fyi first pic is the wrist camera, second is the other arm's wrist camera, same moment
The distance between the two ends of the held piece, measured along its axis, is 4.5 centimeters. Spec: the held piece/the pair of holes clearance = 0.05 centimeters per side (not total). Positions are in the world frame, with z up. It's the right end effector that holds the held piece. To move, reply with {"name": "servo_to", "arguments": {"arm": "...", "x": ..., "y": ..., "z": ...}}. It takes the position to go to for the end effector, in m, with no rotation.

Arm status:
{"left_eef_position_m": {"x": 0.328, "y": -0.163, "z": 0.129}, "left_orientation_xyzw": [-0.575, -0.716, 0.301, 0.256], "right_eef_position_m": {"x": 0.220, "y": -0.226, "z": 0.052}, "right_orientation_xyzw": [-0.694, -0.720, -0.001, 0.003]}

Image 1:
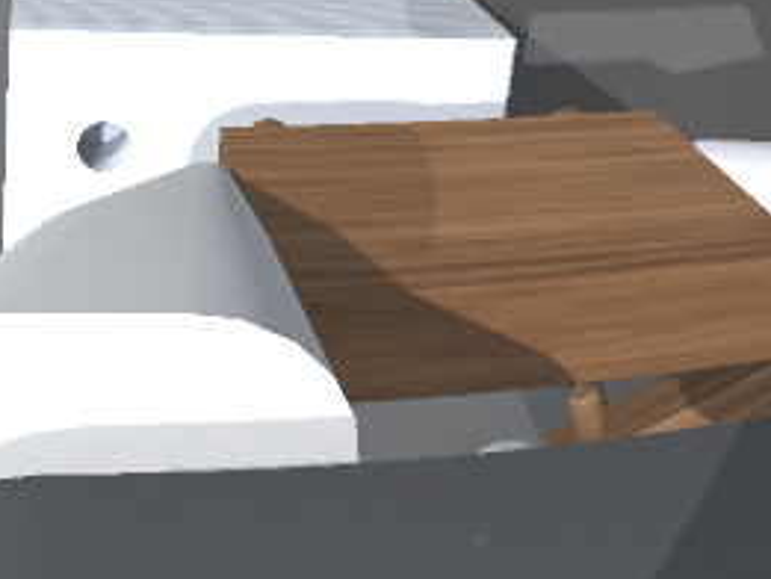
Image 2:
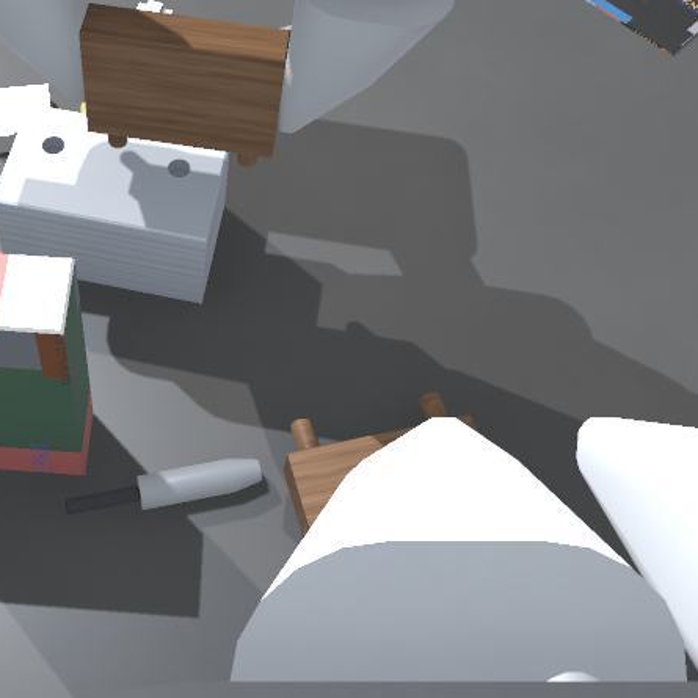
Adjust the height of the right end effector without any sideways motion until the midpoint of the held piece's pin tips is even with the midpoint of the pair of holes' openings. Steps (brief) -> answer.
Now at {"x": 0.220, "y": -0.226, "z": 0.052}
Move by {"x": 0.000, "y": 0.000, "z": -0.003}
x: 0.220 + 0.000 = 0.220
y: -0.226 + 0.000 = -0.226
z: 0.052 - 0.003 = 0.049
Final answer: {"name": "servo_to", "arguments": {"arm": "right", "x": 0.220, "y": -0.226, "z": 0.049}}
